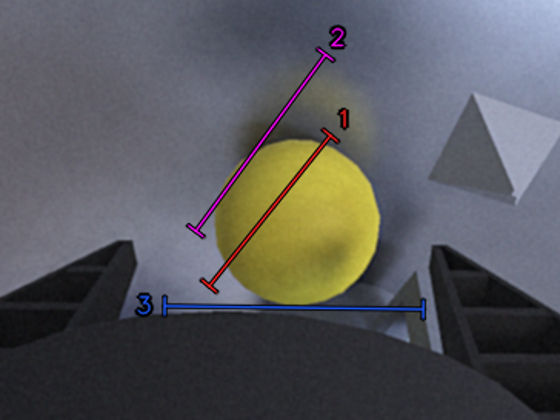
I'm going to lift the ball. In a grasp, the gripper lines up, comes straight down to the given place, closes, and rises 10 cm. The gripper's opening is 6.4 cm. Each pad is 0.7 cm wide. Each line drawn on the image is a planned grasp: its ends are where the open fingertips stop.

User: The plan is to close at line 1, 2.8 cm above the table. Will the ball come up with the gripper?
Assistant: Yes.
